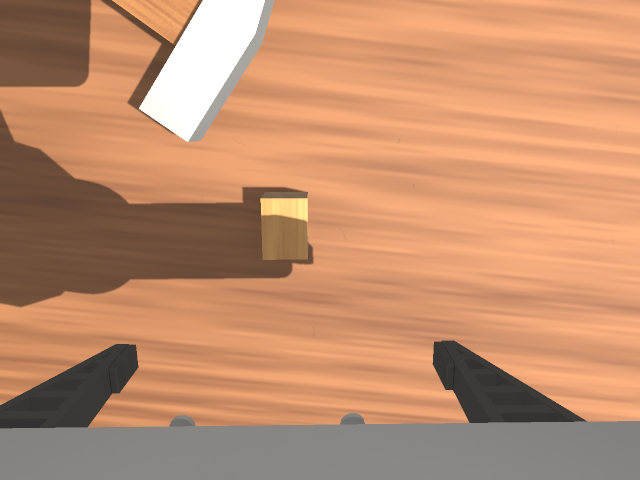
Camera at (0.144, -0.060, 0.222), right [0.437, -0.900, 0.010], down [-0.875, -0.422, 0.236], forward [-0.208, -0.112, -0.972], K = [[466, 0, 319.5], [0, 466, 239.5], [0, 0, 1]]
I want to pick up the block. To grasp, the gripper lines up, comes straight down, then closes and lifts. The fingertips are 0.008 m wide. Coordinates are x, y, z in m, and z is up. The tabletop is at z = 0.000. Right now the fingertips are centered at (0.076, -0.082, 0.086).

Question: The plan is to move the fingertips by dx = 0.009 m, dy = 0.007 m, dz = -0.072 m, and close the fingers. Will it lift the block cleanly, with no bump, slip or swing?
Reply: Yes

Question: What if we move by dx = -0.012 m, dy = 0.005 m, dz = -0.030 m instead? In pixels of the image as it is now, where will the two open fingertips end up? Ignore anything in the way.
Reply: (143, 339) and (387, 337)

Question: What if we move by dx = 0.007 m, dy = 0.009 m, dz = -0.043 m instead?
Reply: (162, 280) and (395, 278)

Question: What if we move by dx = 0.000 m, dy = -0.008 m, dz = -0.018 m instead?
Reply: (178, 341) and (441, 338)

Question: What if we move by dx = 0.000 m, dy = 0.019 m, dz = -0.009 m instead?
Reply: (94, 321) and (377, 318)

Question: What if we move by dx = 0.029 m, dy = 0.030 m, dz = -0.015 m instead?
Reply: (98, 225) and (383, 223)

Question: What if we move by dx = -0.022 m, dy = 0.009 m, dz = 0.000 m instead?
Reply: (88, 399) and (377, 396)

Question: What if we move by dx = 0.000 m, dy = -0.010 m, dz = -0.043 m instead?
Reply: (199, 314) and (428, 312)
